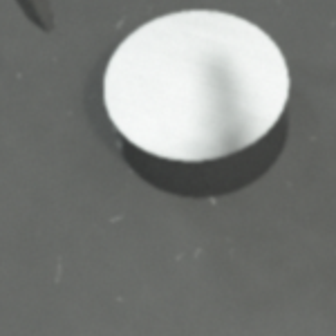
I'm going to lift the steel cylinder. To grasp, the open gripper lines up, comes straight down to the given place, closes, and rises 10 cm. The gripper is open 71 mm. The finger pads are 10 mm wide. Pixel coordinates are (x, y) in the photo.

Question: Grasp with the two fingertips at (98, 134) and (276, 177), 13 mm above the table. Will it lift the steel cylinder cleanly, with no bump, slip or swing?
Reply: No.
